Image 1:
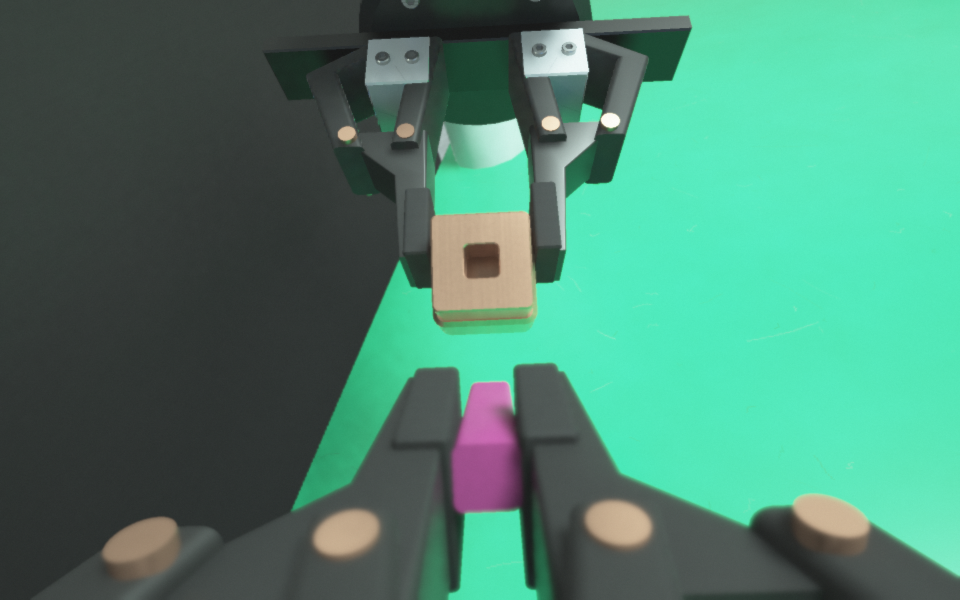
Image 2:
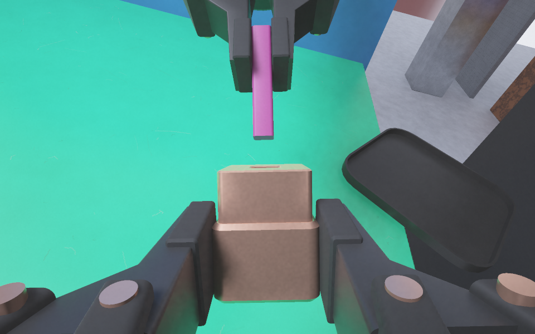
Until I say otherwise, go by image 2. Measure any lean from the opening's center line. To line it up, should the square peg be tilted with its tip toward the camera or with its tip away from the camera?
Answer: Tilt it 11° with its tip away from the camera.
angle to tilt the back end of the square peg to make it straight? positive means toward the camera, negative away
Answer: +11°
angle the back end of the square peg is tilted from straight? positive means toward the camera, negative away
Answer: -11°
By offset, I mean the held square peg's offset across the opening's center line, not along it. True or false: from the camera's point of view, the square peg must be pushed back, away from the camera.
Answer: False
